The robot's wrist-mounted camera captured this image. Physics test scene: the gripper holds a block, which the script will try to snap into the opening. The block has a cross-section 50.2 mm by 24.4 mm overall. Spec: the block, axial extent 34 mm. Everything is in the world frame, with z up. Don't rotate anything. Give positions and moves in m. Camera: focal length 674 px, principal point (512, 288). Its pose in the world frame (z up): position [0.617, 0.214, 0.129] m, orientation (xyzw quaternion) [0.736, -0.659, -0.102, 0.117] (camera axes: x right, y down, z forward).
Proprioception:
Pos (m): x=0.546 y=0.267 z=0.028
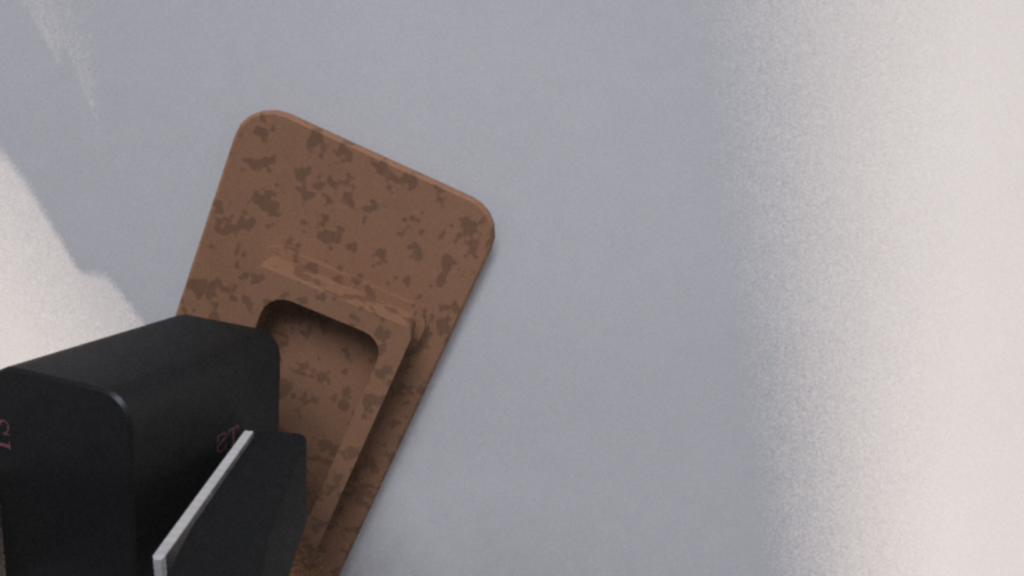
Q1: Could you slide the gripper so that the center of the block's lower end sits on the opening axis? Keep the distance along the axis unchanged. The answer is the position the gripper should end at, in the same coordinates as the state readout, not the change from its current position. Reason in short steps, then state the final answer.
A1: Now at x=0.546 y=0.267 z=0.028
Move by x=-0.002 y=-0.007 z=0.000
x: 0.546 - 0.002 = 0.544
y: 0.267 - 0.007 = 0.260
z: 0.028 + 0.000 = 0.028
So: x=0.544 y=0.260 z=0.028
